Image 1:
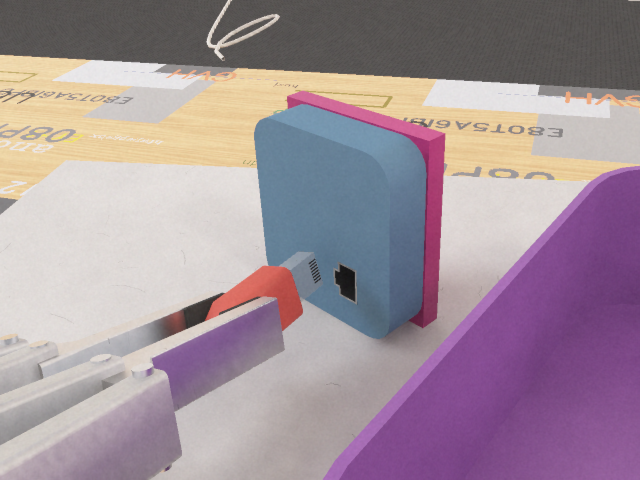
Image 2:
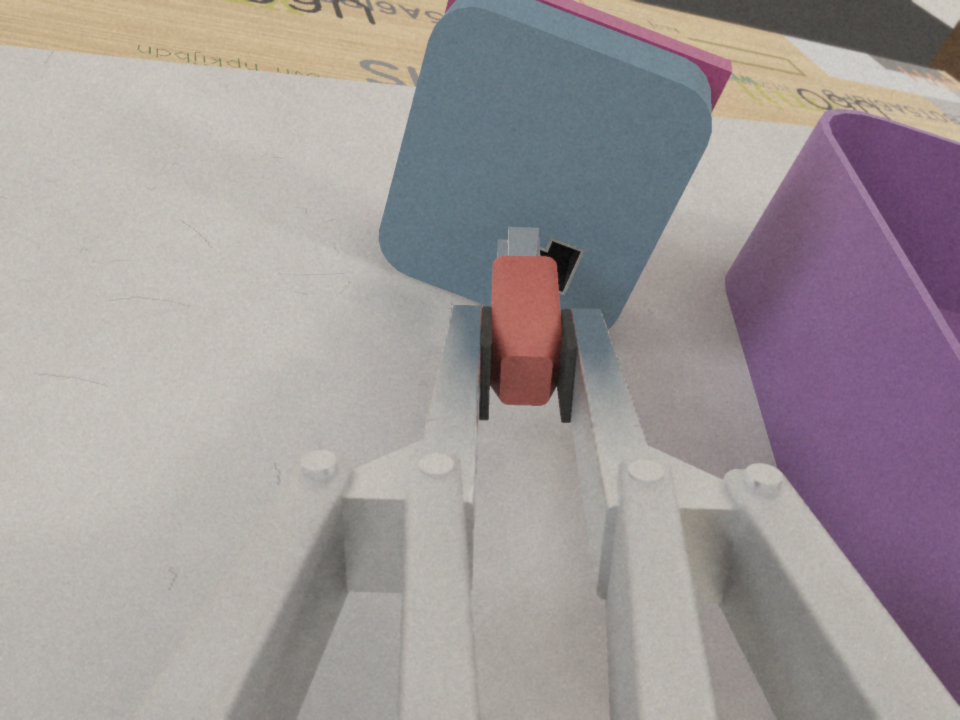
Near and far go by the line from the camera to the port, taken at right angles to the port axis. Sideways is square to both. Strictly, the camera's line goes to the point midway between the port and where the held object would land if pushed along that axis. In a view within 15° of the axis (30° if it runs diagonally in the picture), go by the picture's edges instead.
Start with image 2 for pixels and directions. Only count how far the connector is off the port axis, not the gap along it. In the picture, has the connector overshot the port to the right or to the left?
It has overshot to the left.

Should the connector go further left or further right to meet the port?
right

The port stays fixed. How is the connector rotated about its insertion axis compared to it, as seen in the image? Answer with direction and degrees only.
counterclockwise 16 degrees

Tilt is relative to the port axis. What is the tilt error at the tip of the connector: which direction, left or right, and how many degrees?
Left, 11°

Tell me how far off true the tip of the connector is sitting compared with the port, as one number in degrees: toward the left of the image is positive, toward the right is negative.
11°

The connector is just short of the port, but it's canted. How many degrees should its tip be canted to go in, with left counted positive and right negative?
-11°

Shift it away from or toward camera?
Away

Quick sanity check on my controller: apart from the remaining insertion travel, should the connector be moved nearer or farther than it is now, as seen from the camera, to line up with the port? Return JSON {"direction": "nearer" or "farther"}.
{"direction": "farther"}
